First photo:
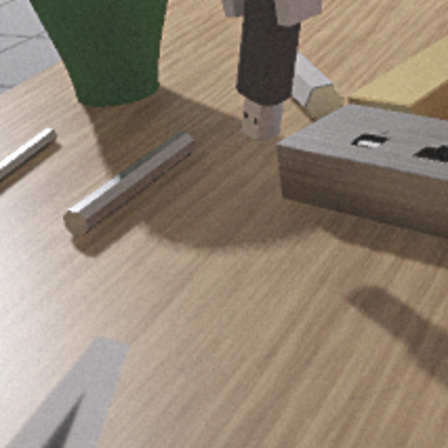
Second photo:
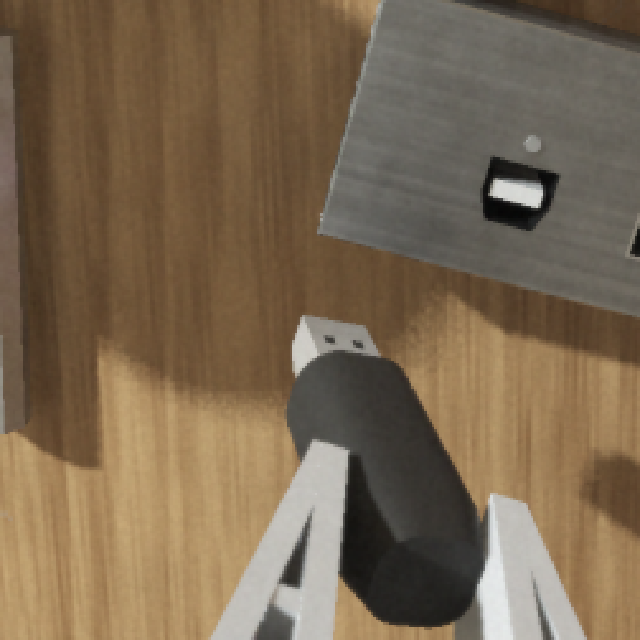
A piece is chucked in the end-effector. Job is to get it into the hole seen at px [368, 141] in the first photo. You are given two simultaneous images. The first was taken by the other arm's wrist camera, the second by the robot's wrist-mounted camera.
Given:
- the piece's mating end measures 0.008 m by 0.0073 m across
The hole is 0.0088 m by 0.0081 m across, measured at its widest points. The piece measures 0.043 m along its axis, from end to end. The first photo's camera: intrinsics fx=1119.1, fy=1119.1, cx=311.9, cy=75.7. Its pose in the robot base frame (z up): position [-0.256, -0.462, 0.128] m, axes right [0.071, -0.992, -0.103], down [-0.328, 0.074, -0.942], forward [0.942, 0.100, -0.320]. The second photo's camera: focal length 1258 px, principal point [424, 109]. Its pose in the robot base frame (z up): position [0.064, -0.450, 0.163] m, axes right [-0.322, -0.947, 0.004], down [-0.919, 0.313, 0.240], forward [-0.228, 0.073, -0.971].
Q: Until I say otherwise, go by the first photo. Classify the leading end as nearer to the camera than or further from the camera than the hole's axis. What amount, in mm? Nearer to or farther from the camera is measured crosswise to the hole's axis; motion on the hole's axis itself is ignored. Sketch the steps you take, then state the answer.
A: The first photo: leading end at [258, 132], hole at [368, 141]
The second photo: leading end at [324, 346], hole at [516, 195]
Let g be the gap along the axis, d the offset away from the first photo's camera, and s the offset to the right in the first photo
s ≈ -28.1 mm
In the first photo it looks 4.7 mm out along the axis: 0.93 g + 0.38 d + 0.02 s = 4.7
In the second photo it looks 12.1 mm out along the axis: 0.31 g - 0.93 d - 0.18 s = 12.1
Solving: g = 7.7 mm, d = -5.0 mm
Answer: nearer, 5.0 mm
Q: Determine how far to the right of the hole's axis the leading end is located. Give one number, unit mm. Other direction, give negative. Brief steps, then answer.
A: Leading end at [258, 132], hole at [368, 141]
Gap along the axis ≈ 7.7 mm
Pushed straight in, it lands at [262, 160]
Its miss has a component of 108.1 px to the left
Scale that way ≈ 3.85 px/mm
Offset = 108.1 / 3.85 = 28.1 mm
Answer: -28.1
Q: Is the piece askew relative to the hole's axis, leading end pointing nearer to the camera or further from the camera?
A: further
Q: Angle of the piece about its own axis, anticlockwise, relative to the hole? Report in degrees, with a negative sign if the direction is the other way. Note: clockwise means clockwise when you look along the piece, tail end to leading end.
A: -3
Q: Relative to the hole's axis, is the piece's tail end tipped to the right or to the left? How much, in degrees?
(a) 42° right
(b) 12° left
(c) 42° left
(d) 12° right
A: d
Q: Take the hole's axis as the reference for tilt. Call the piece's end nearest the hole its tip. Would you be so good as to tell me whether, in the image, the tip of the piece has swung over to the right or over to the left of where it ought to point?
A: It has swung 12° over to the left.
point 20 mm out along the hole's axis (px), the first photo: [362, 69]
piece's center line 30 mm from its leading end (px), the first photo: [271, 28]
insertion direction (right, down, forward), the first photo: [0.10, 0.94, 0.32]
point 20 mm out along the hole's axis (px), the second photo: [531, 252]
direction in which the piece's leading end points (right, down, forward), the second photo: [-0.28, -0.31, 0.91]
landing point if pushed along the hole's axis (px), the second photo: [328, 320]
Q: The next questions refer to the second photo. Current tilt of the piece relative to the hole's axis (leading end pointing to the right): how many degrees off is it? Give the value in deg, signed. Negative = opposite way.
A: -16
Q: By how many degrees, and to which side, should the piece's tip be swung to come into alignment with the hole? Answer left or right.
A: 16 degrees, right
